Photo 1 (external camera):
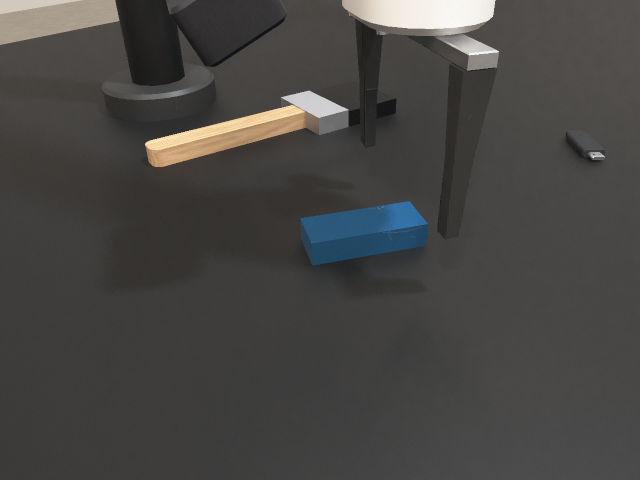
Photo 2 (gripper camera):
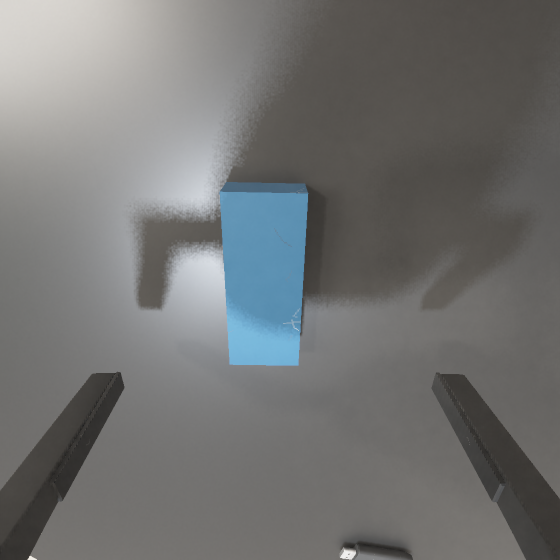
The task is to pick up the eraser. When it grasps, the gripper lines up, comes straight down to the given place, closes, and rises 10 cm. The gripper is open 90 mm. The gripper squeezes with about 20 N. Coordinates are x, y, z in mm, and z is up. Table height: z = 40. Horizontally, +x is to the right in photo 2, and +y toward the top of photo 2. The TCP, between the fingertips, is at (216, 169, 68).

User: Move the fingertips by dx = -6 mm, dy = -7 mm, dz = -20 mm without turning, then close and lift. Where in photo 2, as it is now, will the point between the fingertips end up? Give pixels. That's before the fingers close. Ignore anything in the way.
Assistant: (260, 355)

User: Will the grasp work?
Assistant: Yes
